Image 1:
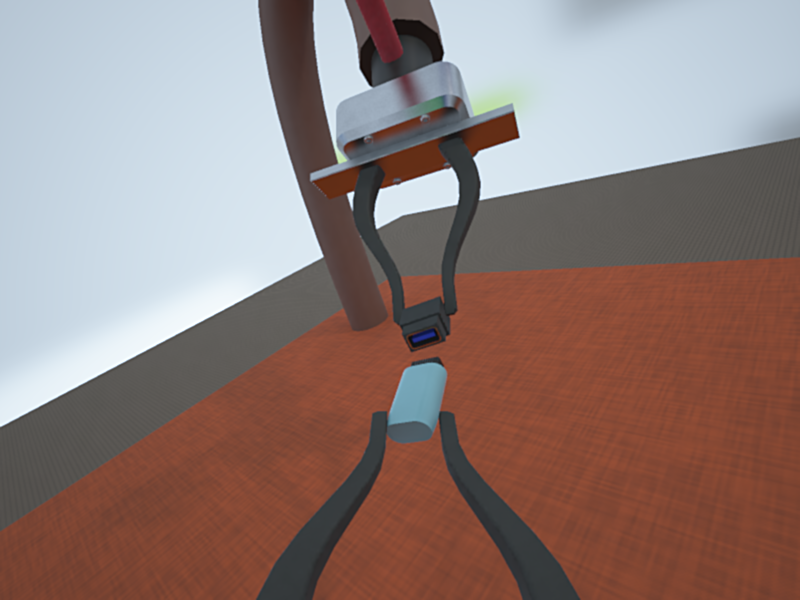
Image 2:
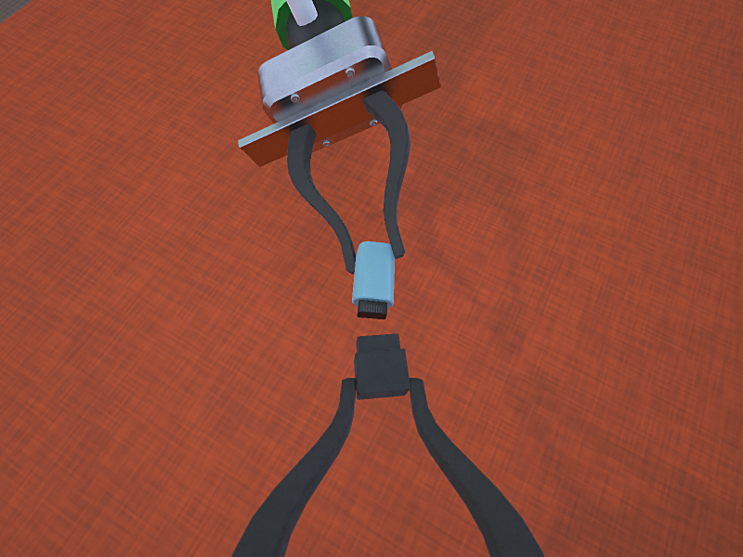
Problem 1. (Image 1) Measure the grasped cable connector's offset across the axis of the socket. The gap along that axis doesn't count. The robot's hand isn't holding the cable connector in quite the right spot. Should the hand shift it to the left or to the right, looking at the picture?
It should shift it to the left.

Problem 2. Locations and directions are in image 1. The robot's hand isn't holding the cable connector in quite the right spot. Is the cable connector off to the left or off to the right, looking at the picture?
It's off to the right.

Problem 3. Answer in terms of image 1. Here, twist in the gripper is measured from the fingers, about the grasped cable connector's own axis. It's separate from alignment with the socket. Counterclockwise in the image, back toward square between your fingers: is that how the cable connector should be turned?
No

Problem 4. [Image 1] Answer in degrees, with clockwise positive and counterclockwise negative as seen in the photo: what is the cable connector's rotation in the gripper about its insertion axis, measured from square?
-25°

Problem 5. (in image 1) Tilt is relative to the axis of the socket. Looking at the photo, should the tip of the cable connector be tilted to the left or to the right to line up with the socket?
To the left.

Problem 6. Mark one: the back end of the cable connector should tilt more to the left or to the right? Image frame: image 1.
right

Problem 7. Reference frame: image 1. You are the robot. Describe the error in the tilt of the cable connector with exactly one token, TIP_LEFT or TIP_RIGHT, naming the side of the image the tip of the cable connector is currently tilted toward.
TIP_RIGHT

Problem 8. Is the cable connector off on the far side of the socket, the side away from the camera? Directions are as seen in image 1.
Yes

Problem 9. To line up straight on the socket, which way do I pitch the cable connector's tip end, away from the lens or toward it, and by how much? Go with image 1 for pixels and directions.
Away from the lens, 7°

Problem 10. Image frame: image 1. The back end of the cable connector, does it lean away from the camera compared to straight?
Yes
